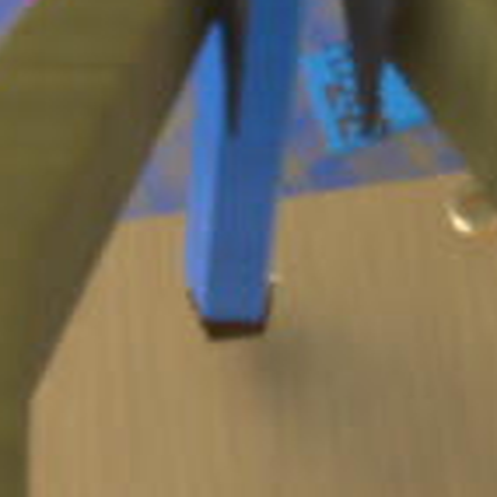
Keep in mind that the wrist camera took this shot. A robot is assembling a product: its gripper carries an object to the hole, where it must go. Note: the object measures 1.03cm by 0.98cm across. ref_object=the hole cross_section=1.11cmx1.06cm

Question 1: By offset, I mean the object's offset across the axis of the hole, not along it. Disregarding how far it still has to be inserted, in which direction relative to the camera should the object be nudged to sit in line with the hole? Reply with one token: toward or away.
away
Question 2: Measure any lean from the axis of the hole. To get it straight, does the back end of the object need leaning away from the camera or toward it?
Toward the camera
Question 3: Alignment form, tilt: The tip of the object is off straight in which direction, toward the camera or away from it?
The tip is off straight by 3° toward the camera.
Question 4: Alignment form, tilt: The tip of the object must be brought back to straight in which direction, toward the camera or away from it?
The tip must be brought back 3° away from the camera.
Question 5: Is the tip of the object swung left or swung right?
It's swung left.
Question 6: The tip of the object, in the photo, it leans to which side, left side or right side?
left
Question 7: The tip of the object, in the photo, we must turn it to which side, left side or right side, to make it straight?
right
